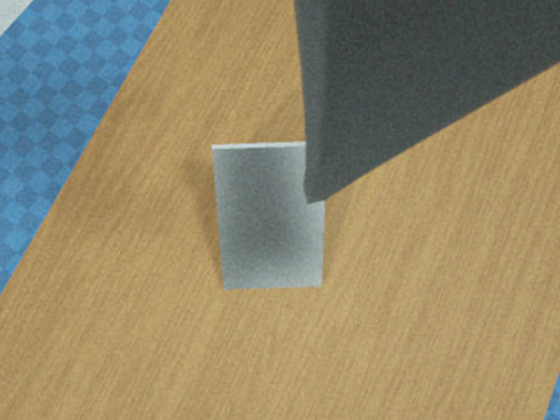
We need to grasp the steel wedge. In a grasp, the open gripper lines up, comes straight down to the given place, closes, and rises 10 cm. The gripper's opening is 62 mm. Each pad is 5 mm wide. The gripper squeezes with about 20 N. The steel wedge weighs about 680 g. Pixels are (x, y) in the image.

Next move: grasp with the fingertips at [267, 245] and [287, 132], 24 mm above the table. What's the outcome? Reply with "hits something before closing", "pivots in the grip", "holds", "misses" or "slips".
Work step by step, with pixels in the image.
Way in: clear.
The fingers overlap it by 18 mm from their tips.
They meet a corner or a slope.
That's too steep for friction to hold.
Answer: slips
